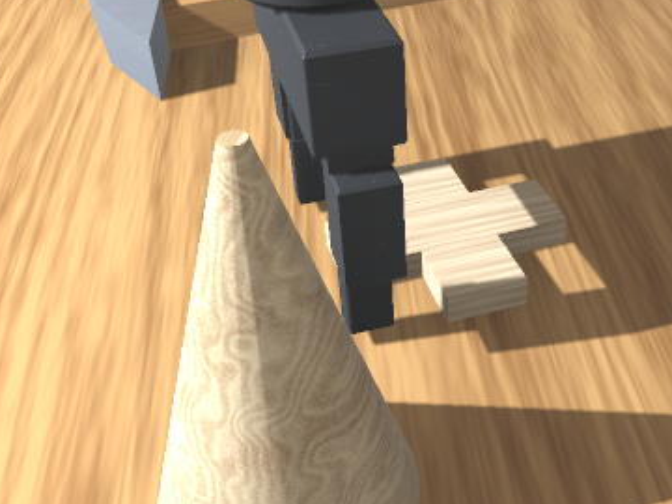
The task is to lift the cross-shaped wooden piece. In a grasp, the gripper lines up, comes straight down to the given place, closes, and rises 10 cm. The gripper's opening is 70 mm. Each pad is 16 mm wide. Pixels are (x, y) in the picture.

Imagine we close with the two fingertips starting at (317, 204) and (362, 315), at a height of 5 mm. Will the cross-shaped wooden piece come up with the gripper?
Yes
